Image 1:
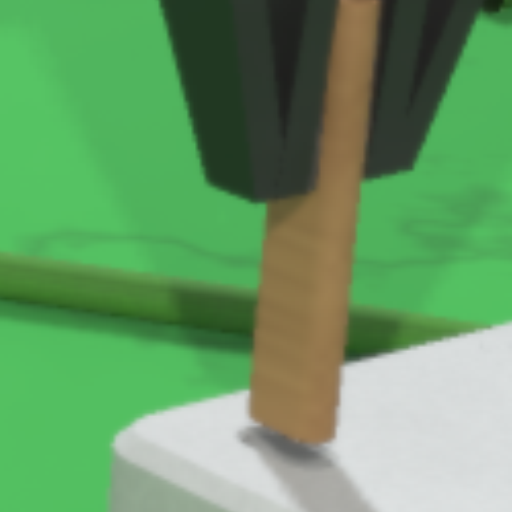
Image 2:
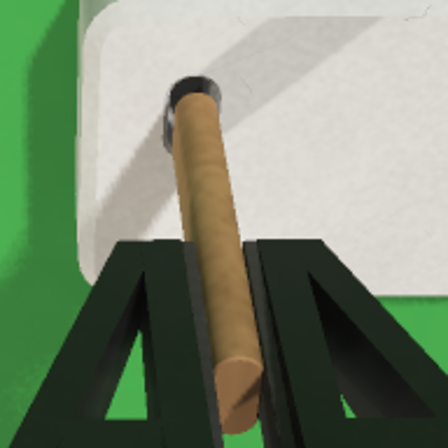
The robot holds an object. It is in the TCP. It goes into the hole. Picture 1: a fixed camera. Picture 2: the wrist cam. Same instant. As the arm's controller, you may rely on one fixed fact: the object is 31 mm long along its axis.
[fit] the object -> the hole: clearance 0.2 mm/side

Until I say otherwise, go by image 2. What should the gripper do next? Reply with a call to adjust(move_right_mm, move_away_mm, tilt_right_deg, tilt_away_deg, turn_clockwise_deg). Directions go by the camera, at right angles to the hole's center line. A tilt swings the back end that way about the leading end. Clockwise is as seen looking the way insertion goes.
adjust(-0.1, 0.0, 0, 0, 0)
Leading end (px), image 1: (291, 426)
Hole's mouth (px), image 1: (288, 447)
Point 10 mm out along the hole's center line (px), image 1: (301, 309)
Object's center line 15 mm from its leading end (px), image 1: (311, 218)
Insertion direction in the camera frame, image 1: [-0.05, 0.93, 0.37]
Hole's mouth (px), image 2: (191, 118)
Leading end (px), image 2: (194, 129)
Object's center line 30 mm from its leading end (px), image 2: (234, 389)
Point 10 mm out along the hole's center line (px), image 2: (202, 192)
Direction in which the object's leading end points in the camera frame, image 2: [0.02, -0.64, 0.77]
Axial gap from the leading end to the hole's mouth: 1.5 mm
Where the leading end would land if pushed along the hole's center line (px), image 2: (192, 118)
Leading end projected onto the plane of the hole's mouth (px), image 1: (289, 447)
